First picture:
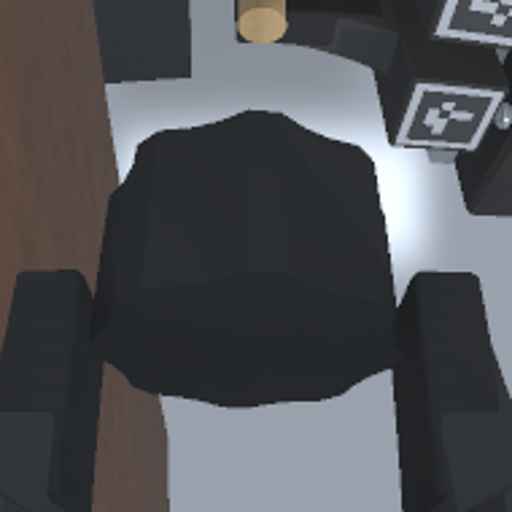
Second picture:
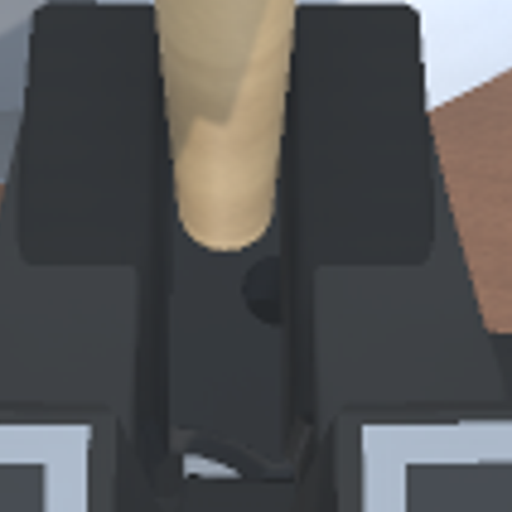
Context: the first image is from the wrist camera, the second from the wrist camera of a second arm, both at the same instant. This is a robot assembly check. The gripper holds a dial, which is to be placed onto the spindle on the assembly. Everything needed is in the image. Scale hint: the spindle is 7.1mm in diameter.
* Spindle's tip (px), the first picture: [262, 26]
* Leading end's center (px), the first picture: [248, 208]
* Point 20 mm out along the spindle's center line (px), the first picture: [264, 122]
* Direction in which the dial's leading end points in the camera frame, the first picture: [0.00, -0.91, 0.42]
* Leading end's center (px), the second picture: [279, 290]
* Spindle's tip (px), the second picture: [225, 204]
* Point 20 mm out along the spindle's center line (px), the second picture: [225, 279]
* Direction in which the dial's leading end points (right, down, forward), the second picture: [0.06, -0.35, -0.94]
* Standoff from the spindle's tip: 29.9 mm
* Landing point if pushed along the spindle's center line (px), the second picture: [296, 182]
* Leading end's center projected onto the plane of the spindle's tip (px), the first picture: [248, 51]
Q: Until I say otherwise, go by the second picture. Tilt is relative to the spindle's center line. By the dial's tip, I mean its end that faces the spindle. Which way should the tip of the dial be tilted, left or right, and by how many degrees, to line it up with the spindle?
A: Left, 3 degrees
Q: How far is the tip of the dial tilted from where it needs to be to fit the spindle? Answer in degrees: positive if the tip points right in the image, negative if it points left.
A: +3°
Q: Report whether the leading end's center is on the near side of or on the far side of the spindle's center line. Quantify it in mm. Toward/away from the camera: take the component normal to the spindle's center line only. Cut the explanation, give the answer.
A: 2.2 mm to the far side
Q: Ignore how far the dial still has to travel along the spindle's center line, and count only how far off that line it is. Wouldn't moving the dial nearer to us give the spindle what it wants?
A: Yes
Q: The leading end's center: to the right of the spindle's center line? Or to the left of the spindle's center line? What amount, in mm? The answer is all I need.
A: 5.2 mm right
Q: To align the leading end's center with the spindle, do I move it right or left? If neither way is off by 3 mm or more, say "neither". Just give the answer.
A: Left
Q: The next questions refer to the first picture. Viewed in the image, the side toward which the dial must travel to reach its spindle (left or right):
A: Right
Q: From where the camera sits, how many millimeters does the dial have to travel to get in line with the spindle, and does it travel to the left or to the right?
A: 2.1 mm, to the right
